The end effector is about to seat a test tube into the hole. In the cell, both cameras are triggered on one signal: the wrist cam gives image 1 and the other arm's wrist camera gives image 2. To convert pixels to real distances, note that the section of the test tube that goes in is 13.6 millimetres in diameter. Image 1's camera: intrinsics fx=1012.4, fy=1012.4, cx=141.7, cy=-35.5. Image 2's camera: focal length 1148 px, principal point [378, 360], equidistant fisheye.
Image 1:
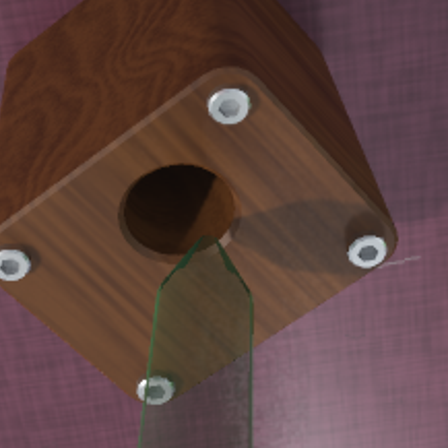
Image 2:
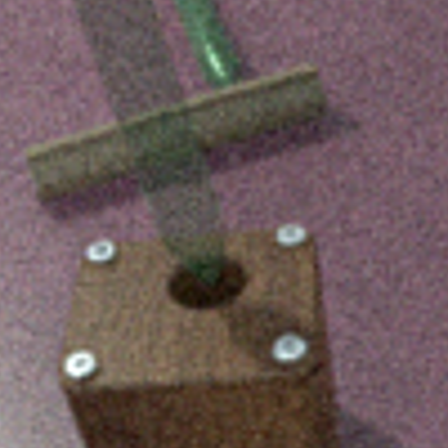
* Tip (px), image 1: [208, 244]
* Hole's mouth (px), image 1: [180, 214]
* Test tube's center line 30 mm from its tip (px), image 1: [197, 406]
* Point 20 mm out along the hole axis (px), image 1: [191, 308]
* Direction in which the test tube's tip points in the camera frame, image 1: [0.10, -0.42, 0.90]
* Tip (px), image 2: [210, 279]
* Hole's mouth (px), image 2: [207, 279]
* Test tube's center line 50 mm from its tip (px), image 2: [138, 73]
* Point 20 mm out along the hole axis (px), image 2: [192, 207]
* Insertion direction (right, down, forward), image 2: [0.06, 0.69, 0.72]
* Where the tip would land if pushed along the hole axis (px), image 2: [213, 293]
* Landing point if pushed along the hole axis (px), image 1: [205, 226]

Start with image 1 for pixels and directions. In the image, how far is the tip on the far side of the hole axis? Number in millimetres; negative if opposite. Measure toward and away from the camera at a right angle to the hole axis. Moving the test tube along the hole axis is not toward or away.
2.9

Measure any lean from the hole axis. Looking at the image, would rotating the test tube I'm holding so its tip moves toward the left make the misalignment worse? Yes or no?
No

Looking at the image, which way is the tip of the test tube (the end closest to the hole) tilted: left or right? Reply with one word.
right

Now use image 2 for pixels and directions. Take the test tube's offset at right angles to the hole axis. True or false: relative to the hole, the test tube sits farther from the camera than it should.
False

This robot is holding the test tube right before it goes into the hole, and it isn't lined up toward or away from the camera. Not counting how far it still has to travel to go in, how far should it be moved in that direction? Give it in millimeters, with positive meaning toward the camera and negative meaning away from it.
-4.7 mm
